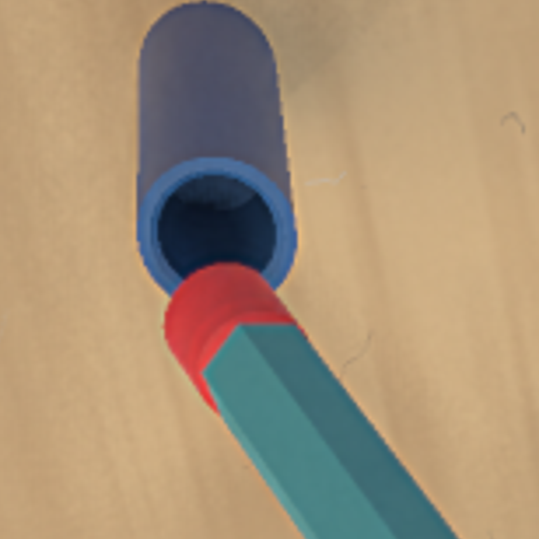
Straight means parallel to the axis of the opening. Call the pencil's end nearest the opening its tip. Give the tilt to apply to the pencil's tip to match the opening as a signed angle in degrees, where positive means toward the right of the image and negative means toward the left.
+18°
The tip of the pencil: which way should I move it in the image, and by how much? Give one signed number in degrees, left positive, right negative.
-18°
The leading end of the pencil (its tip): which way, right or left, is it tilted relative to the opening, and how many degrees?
Left, 18°
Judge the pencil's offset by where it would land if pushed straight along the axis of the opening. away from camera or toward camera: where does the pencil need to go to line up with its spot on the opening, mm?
away from camera, 5.7 mm
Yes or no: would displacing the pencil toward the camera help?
No
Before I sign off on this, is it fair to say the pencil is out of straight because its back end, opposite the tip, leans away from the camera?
Yes
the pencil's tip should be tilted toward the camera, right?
no
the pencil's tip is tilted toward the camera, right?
yes
